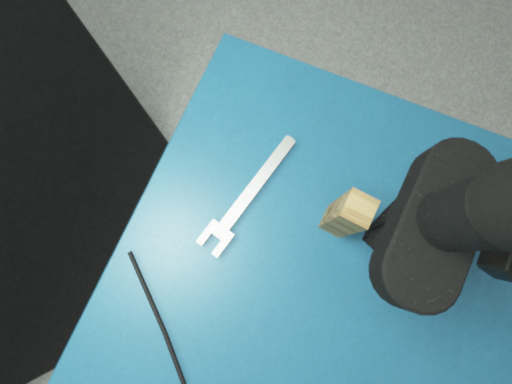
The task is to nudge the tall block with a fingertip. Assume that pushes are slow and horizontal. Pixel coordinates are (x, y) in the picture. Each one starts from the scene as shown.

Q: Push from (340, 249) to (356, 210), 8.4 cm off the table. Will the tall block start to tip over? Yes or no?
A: Yes

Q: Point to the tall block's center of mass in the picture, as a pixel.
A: (344, 215)

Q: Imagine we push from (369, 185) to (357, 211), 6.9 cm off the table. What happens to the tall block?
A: It starts to tip over.
